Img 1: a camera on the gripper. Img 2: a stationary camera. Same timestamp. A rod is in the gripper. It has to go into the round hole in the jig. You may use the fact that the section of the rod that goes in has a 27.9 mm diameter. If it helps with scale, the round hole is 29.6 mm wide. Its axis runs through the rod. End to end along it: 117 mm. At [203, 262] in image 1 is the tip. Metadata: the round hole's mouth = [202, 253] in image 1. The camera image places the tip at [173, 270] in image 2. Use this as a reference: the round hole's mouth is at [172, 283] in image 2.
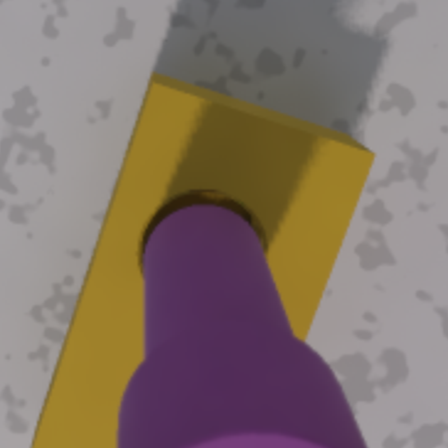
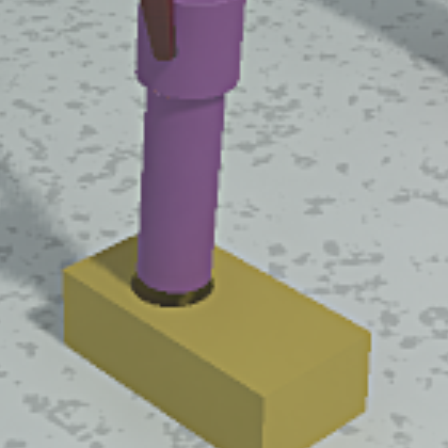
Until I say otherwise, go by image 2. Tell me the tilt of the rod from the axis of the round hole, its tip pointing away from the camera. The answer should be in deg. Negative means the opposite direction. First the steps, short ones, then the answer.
If it were straight, the rod would be seen about 57° from end-on
It's seen about 55° from end-on
Its rear end leans 57 - 55 = 2° closer to the camera, so its tip points farther from the camera
=> 2
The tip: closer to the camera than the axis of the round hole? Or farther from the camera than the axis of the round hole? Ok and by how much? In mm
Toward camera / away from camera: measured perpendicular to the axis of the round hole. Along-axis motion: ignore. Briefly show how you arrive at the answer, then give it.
Image 2: tip at [173, 270], round hole at [172, 283]
Image 1: tip at [203, 262], round hole at [202, 253]
Let g be the gap along the axis, d the offset away from image 2's camera, and s the offset to the right in image 2
s ≈ 0.6 mm
In image 2 it looks 4.6 mm out along the axis: 0.83 g + 0.55 d = 4.6
In image 1 it looks -0.3 mm across the axis (right is positive): 0.96 d + 0.28 s = -0.3
Solving: g = 5.9 mm, d = -0.5 mm
=> closer, 0.5 mm
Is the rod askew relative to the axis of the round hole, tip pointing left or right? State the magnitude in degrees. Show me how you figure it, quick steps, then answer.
Tip at [173, 270]
50 mm back along its center line: [181, 154]
If it were straight, that would be at [174, 152]
The difference has a component of 7.6 px right
At about 2.82 px/mm, that's 7.6 / 2.82 = 2.7 mm
Its rear end leans asin(2.7 / 50) = 3° that way, so its tip points left
=> left, 3 deg
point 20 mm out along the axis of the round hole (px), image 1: [207, 275]
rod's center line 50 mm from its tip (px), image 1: [218, 346]
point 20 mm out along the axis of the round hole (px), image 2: [172, 237]
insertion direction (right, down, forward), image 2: [0.00, 0.89, 0.45]
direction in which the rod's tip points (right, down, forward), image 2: [-0.05, 0.88, 0.47]
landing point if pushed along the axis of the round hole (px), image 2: [173, 284]
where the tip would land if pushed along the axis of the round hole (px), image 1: [201, 255]
